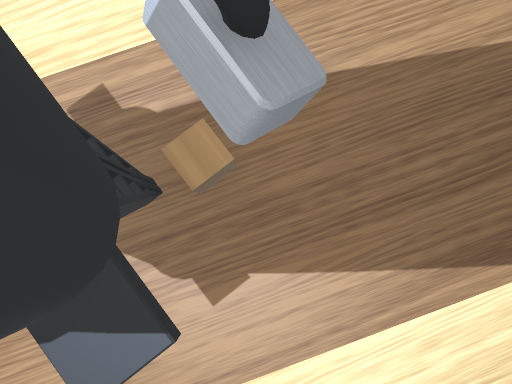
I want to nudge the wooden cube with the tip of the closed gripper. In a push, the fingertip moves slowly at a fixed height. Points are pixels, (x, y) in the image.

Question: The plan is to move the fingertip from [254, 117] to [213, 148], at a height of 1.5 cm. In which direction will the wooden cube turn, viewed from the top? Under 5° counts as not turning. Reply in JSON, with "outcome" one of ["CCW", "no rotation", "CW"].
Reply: {"outcome": "no rotation"}
